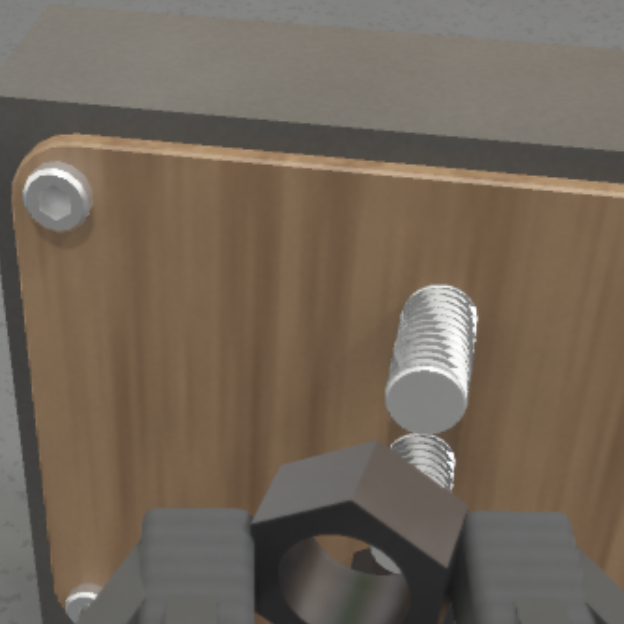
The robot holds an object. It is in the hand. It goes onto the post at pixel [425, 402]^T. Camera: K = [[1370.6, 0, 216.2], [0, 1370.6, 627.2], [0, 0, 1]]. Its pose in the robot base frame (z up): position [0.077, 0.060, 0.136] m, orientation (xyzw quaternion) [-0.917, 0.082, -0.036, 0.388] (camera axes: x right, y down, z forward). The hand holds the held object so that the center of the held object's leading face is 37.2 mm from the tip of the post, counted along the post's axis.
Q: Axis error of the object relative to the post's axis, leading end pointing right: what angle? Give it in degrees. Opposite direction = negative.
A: 8

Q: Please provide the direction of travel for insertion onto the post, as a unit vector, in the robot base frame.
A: [0.37, 0.93, 0.00]

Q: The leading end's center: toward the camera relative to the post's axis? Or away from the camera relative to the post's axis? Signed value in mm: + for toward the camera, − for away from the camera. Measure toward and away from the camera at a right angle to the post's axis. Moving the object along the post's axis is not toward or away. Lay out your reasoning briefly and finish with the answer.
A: Leading end at [369, 525], post at [425, 402]
Gap along the axis ≈ 37.2 mm
Pushed straight on, it lands at [420, 256]
Its miss has a component of 143.4 px toward the camera
Scale that way ≈ 9.6 px/mm
Offset = 143.4 / 9.6 = 14.9 mm
So: 14.9

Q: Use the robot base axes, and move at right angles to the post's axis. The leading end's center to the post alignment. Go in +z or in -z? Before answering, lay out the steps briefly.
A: Move right ≈ 2.7 mm, along [0.93, -0.37, -0.04]
Move away from the camera ≈ 14.9 mm, along [-0.04, 0.02, -1.00]
z: 2.7 × -0.04 + 14.9 × -1.0 = -15.0 mm
So: -z

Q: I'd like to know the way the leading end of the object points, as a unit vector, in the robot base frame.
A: [0.49, 0.87, 0.00]

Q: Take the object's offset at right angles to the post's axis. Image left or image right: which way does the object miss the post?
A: Image left
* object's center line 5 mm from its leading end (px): [350, 571]
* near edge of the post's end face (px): [431, 368]
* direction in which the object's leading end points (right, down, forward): [0.33, -0.66, 0.68]
